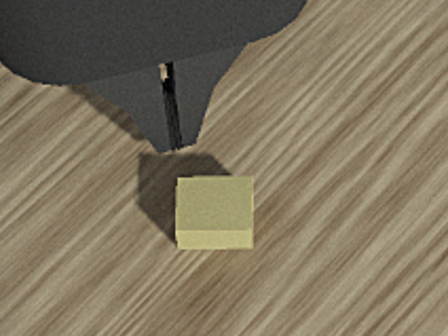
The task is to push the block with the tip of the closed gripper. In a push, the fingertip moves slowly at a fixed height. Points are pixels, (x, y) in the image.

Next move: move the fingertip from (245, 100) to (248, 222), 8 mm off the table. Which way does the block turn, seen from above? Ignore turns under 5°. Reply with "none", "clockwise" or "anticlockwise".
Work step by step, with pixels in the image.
In the image, it goes mostly down.
The center of mass is at (215, 212).
The push's line passes right of the center of mass.
Pushing down, right of the center of mass, turns it clockwise.
Answer: clockwise
